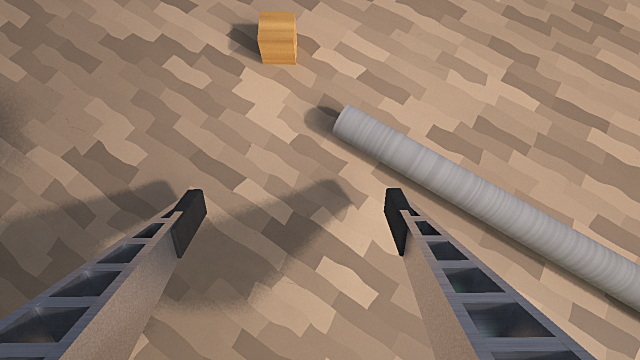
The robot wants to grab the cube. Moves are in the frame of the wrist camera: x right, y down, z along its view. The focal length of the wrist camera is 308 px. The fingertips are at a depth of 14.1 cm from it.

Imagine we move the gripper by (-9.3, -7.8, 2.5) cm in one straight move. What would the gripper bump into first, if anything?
Nothing

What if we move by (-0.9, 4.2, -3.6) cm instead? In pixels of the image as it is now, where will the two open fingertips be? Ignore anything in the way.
(138, 333) and (379, 330)

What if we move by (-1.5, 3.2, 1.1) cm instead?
(182, 264) and (349, 263)
